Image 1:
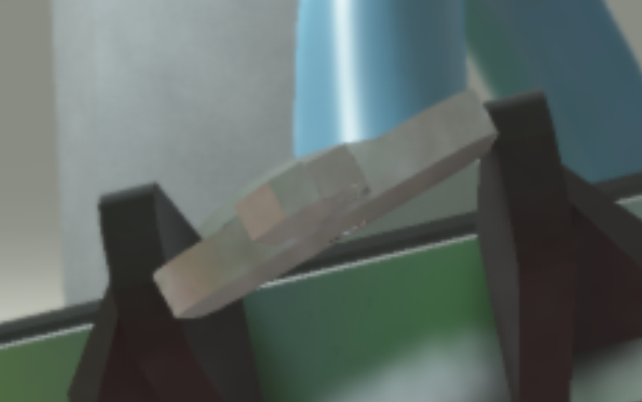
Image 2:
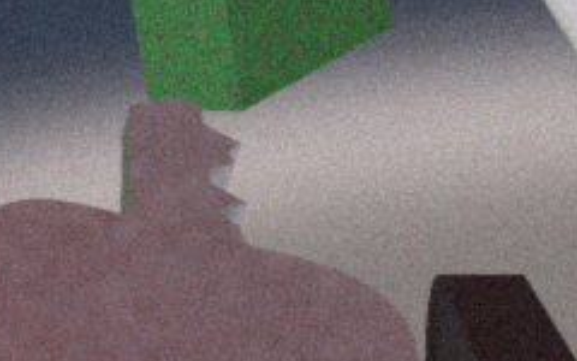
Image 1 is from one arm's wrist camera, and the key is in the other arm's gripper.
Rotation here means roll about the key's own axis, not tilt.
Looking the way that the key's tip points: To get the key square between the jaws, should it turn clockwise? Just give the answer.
no
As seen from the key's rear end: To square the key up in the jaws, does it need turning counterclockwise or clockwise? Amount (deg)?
counterclockwise, 17°
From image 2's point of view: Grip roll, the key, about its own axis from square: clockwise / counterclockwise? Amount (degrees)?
clockwise, 17°
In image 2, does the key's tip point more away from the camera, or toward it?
away
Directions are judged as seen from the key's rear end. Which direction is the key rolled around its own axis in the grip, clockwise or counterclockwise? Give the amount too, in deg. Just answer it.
clockwise, 17°
